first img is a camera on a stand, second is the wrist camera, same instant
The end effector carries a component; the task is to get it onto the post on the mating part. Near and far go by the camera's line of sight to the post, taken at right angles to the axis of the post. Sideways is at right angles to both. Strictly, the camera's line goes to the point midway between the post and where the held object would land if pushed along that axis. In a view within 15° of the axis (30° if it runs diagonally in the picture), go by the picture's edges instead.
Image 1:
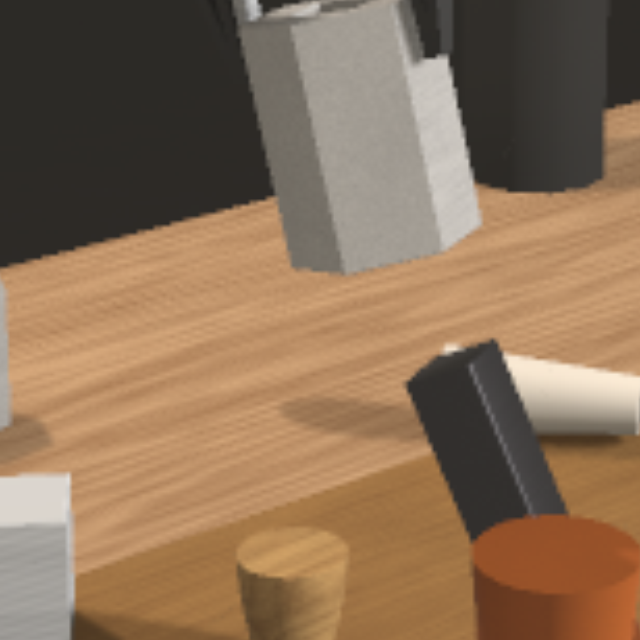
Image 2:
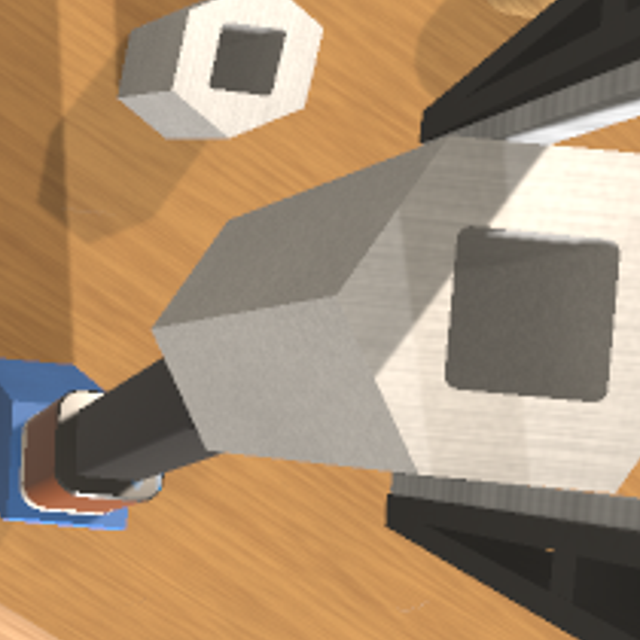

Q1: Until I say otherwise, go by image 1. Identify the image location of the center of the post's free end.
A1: x=450, y=361
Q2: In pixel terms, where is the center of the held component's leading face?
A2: x=387, y=247
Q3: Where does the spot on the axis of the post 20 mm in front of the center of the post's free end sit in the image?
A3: x=403, y=248
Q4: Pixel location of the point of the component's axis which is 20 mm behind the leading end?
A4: x=361, y=126
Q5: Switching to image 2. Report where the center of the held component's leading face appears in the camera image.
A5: x=282, y=341
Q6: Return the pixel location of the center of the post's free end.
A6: x=231, y=387
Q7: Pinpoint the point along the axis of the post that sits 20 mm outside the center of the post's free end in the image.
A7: x=304, y=353
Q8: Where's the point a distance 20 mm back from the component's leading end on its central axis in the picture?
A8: x=384, y=330
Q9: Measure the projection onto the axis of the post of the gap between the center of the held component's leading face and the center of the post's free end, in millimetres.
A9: 21.7
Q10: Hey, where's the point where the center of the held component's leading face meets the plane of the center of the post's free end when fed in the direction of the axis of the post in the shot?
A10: x=206, y=380
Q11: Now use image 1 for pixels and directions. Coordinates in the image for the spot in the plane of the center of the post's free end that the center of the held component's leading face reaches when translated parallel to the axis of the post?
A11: x=438, y=369
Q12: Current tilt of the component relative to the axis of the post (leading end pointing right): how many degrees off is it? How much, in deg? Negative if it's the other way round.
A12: -10
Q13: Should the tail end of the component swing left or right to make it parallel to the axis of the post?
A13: left
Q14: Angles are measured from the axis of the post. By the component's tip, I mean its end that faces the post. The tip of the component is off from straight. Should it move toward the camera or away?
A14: toward
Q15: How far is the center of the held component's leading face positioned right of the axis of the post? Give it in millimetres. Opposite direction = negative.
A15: -2.3
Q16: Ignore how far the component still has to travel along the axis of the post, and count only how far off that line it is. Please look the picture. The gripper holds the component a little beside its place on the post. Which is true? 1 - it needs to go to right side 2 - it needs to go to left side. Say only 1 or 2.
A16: 1
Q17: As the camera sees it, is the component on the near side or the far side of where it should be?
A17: the near side
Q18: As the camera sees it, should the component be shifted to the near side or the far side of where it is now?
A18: the far side
